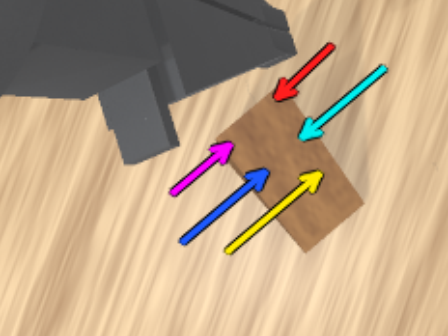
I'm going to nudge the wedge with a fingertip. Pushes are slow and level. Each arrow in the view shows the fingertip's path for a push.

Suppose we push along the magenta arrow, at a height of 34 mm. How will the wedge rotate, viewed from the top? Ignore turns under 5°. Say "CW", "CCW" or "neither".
CW
